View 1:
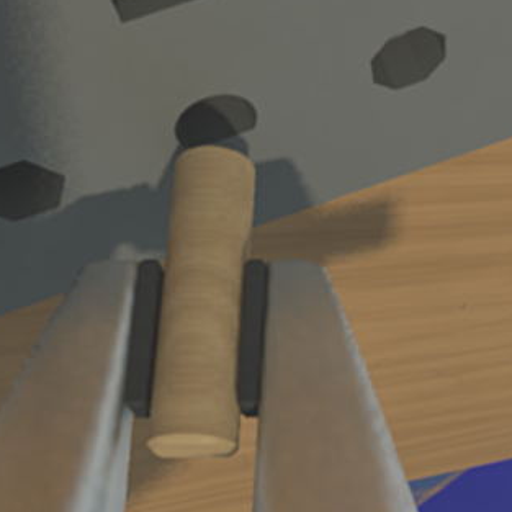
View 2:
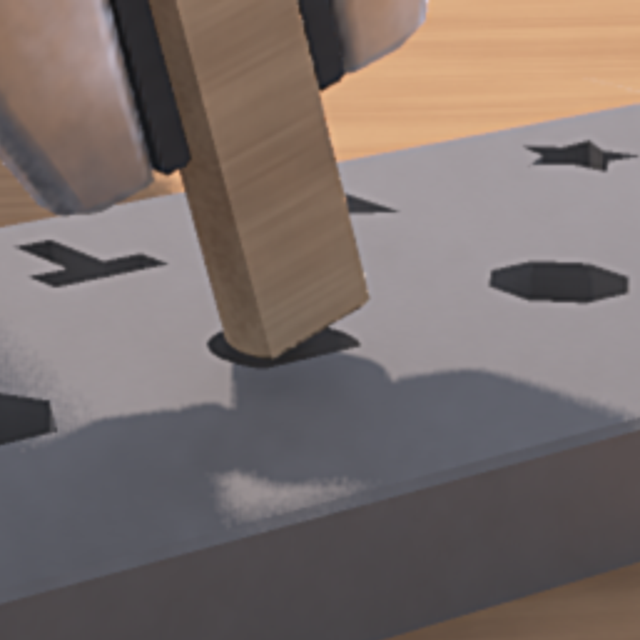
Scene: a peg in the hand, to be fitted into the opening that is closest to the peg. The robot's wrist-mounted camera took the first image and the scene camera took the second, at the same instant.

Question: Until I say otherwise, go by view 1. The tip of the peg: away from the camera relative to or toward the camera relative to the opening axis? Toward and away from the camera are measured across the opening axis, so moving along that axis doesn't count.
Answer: Away
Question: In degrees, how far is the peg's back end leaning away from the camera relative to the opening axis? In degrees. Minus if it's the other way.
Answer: 2
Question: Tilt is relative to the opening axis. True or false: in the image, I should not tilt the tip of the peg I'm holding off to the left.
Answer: False
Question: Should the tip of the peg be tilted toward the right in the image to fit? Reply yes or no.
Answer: no
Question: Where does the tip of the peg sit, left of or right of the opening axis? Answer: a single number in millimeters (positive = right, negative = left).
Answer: -2
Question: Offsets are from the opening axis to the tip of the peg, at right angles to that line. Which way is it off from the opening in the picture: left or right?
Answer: Left
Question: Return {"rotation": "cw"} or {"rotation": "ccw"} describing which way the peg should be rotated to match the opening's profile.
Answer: {"rotation": "ccw"}
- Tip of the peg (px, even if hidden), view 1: x=215, y=164
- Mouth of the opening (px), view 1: x=216, y=124
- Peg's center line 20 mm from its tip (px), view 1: x=204, y=314
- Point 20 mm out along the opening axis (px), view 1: x=262, y=260
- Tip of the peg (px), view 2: x=298, y=322
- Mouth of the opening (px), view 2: x=284, y=345
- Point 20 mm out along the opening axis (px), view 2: x=291, y=44
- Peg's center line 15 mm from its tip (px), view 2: x=245, y=118
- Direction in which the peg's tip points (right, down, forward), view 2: [0.24, 0.79, 0.56]
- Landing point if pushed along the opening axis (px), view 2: x=297, y=364
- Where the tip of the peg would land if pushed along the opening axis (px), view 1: x=210, y=147
